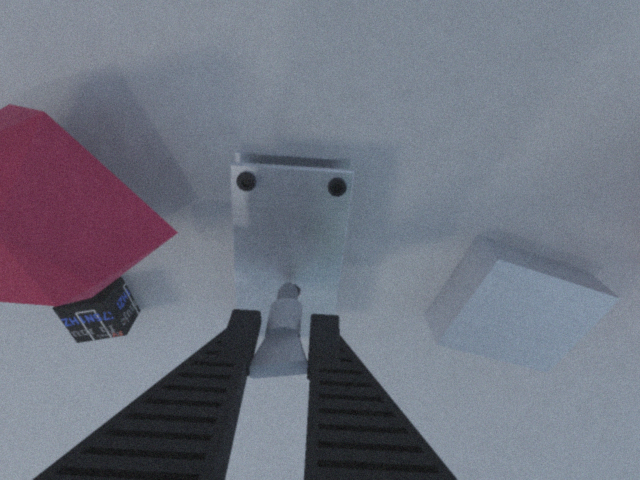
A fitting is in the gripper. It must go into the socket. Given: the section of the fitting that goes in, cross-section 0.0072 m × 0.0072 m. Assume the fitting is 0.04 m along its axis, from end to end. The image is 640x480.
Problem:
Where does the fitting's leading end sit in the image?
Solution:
(288, 286)
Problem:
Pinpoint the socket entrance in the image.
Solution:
(291, 291)
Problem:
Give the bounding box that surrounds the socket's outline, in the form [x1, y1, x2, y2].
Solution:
[282, 284, 300, 299]
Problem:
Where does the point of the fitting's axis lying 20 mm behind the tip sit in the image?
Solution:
(284, 322)
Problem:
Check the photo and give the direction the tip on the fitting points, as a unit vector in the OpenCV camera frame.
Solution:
[0.01, -0.51, 0.86]
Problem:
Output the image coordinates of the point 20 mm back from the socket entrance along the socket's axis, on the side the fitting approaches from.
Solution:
(290, 327)
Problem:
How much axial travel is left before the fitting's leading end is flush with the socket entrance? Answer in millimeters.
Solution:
3 mm
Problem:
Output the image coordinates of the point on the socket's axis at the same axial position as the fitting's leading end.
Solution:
(291, 297)
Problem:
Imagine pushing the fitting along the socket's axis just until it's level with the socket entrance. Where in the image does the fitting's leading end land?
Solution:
(289, 281)
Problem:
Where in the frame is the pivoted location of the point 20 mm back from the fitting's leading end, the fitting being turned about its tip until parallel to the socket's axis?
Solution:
(287, 322)
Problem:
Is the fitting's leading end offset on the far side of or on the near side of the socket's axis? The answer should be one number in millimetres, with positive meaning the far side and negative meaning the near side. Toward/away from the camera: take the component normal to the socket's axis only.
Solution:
-5
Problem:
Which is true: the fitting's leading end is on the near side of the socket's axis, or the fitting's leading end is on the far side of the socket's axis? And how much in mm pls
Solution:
Near side, 5 mm
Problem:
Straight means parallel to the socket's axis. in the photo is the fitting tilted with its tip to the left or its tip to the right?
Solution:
right
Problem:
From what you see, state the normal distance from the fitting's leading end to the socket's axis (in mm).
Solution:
5 mm
